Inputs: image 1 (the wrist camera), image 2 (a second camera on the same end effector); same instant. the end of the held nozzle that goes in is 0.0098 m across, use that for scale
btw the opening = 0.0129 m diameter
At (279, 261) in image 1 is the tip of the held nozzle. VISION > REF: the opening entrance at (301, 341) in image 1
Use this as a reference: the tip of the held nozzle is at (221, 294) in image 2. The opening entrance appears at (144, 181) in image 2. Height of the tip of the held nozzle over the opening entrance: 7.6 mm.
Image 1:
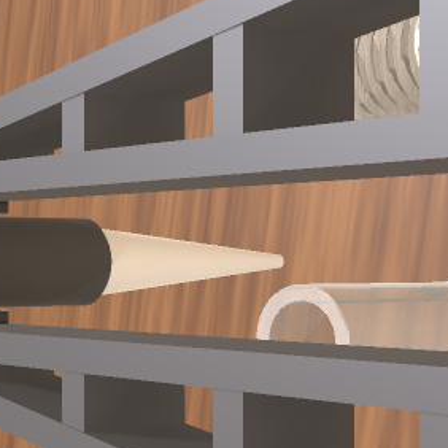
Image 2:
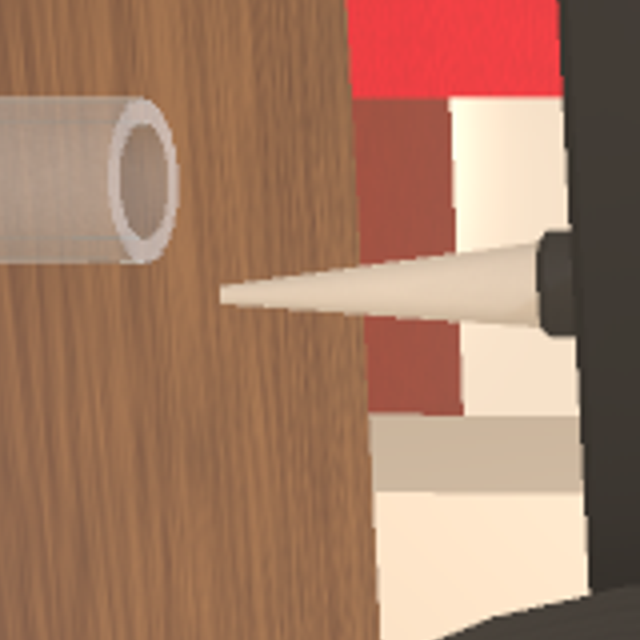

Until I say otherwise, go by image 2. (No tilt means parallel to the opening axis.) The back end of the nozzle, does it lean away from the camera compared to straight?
Yes

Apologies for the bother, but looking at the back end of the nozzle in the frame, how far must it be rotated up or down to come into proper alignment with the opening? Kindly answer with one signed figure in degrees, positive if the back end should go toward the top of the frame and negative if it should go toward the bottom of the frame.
-2.1°

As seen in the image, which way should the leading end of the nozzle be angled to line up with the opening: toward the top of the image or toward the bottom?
top

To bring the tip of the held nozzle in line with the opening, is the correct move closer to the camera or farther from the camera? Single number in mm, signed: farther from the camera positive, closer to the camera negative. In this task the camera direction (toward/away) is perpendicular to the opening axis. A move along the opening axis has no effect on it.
-2.3

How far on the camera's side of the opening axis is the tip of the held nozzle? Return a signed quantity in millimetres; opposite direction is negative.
-2.3

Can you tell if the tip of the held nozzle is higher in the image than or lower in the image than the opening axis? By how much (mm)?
12.6 mm lower

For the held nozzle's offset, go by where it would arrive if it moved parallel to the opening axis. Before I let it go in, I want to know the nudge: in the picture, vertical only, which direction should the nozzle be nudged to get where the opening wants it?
Up
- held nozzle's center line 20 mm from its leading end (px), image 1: (175, 261)
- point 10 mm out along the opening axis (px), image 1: (257, 343)
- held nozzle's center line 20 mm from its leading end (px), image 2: (403, 289)
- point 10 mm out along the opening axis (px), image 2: (234, 181)
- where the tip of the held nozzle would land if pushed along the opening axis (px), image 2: (154, 294)
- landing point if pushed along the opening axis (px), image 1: (312, 261)

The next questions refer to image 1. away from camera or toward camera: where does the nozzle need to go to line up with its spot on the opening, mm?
away from camera, 2.6 mm

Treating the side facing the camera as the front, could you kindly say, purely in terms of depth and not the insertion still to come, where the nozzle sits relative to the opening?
In front of it

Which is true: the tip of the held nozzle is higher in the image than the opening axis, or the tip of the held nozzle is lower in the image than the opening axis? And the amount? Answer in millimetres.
12.5 mm higher

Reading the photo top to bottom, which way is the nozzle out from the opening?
Toward the top
